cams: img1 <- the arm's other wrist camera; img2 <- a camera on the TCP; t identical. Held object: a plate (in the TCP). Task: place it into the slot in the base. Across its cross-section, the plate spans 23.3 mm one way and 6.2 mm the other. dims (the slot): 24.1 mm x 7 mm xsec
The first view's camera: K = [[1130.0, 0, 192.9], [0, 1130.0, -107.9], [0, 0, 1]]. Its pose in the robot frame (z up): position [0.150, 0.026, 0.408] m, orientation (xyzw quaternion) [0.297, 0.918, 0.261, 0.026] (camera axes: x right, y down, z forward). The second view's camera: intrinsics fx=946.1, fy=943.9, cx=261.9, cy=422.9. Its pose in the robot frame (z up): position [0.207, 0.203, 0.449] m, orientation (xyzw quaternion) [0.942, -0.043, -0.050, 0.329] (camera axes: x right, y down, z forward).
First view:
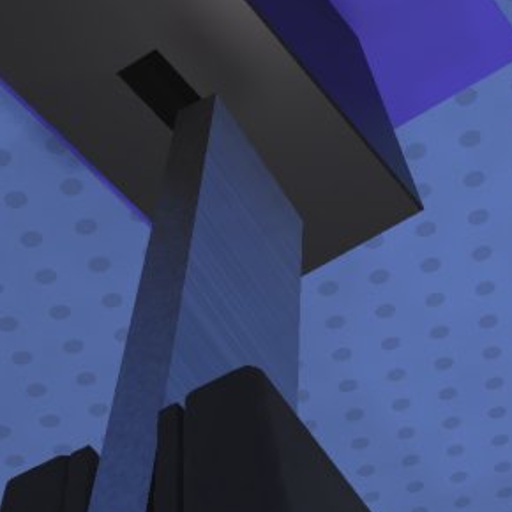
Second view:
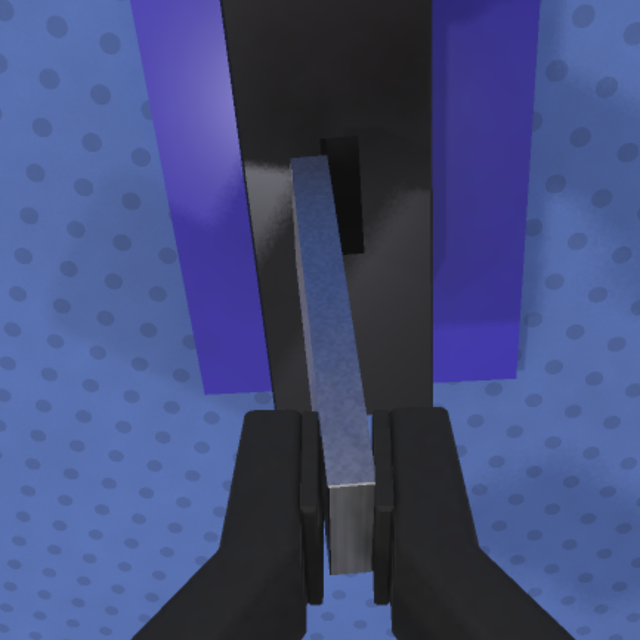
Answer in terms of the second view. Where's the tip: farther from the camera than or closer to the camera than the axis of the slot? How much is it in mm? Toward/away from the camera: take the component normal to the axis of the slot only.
closer, 3 mm
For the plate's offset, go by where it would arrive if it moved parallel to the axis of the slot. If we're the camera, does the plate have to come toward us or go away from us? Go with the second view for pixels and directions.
away from us
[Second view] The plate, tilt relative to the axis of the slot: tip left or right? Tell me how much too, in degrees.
left, 6.5°
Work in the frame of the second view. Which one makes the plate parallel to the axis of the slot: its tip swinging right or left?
right
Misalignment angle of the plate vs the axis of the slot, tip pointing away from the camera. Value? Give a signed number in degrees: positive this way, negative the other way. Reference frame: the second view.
-13.8
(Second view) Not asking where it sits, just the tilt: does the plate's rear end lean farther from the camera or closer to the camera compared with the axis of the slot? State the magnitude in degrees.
farther, 13.8°
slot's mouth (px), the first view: (183, 111)
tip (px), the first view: (241, 165)
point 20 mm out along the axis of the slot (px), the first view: (199, 212)
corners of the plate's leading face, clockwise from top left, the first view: (177, 110), (216, 91), (302, 220), (264, 236)
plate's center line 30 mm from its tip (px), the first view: (223, 319)
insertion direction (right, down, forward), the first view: [-0.11, -0.49, 0.86]
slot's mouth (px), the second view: (342, 198)
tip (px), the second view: (310, 210)
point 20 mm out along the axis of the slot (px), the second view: (342, 248)
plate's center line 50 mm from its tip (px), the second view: (339, 433)
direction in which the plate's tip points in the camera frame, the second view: [-0.05, -0.79, 0.61]
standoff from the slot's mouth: 12 mm
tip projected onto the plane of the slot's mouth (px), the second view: (312, 181)
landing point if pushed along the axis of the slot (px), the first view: (229, 108)
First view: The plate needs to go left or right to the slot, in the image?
Left
